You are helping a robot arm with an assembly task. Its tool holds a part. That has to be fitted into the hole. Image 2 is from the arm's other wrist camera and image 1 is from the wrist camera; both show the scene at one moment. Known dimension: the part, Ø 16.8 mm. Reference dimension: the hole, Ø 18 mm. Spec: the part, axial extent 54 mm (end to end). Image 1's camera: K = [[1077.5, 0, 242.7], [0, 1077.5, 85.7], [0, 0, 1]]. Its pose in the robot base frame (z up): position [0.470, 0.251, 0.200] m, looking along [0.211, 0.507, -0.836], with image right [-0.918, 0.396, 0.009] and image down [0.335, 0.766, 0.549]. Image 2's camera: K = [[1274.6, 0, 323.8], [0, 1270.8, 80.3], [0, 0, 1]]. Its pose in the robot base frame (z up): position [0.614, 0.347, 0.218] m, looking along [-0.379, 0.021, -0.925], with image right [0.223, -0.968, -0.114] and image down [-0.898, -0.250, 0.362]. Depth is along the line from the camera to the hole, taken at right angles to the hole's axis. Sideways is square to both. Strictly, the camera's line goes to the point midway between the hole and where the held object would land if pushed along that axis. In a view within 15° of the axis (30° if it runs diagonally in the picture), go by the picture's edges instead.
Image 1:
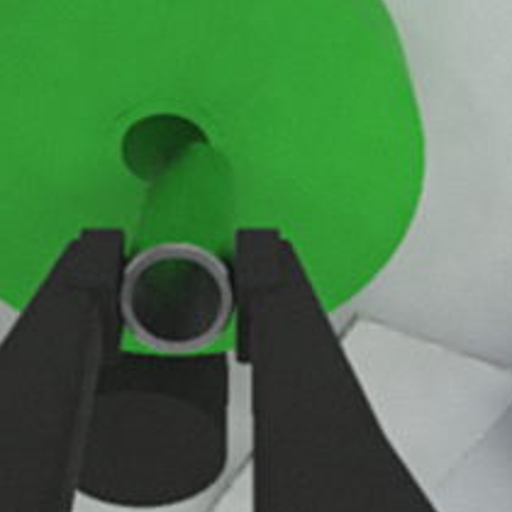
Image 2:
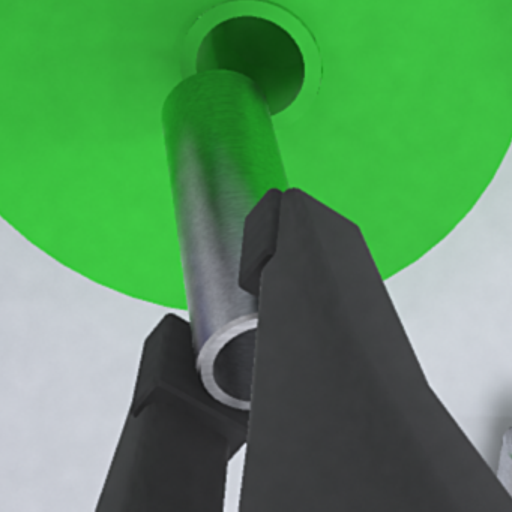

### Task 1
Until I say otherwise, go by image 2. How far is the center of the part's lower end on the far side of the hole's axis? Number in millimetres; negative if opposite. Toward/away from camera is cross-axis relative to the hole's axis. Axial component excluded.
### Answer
5.6
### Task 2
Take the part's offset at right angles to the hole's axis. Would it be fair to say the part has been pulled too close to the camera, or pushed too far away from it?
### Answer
pushed
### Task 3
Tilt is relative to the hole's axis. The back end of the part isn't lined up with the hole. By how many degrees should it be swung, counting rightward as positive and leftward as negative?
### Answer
-21°
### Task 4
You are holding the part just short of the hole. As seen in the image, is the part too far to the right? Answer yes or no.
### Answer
No
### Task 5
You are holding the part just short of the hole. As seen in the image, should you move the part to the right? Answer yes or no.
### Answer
Yes
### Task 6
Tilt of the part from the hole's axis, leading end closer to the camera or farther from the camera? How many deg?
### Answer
Closer, 4°
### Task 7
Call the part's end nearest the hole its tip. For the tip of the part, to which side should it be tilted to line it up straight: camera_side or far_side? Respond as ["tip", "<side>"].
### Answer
["tip", "far_side"]
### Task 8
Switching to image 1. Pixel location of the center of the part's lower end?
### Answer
[193, 184]
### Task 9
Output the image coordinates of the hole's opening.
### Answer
[165, 150]
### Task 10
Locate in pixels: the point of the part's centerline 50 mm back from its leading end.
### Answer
[178, 287]
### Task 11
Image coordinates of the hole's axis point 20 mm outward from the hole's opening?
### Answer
[160, 215]
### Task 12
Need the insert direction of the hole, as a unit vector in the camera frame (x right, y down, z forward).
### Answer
[-0.01, -0.55, 0.84]
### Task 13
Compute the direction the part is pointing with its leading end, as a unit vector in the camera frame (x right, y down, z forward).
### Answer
[0.00, -0.21, 0.98]
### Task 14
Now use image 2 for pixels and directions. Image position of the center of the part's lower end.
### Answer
[214, 114]
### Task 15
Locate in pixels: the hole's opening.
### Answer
[250, 68]
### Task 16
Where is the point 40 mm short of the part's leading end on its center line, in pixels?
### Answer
[249, 285]
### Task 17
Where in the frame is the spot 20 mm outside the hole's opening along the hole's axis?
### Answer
[227, 115]
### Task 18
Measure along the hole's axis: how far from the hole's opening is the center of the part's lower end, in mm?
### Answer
10.0 mm
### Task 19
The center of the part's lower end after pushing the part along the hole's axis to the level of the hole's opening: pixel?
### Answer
[226, 91]
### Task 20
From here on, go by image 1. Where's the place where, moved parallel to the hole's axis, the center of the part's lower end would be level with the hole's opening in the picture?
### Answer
[194, 153]
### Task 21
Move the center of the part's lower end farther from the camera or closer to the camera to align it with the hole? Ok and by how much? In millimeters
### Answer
Closer, 0.2 mm
